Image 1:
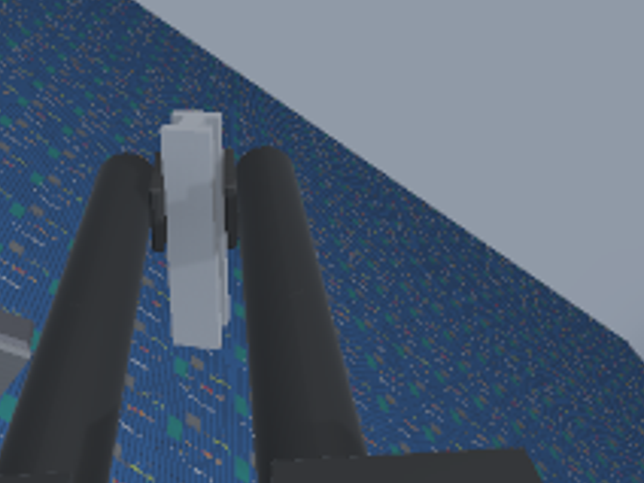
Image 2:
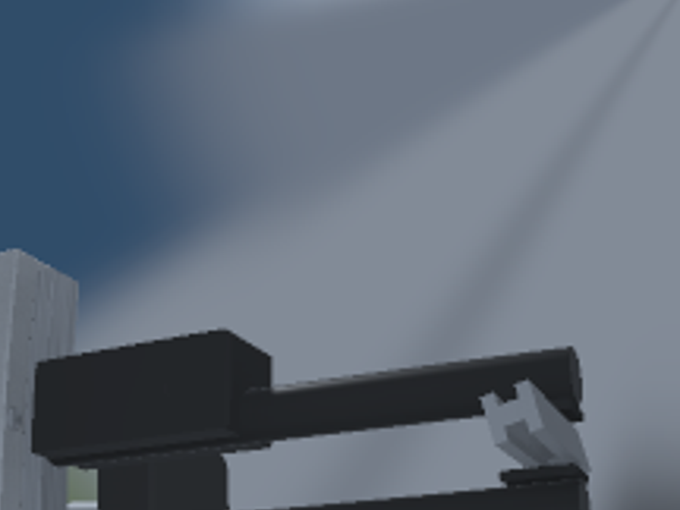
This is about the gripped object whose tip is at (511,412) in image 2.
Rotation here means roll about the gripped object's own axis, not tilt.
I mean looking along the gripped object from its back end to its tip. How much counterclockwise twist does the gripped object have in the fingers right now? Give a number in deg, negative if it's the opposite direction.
-13.8

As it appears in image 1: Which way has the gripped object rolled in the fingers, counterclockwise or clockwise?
Clockwise

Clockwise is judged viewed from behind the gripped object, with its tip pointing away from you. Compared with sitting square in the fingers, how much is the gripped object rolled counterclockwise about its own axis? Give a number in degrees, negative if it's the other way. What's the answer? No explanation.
-13.8
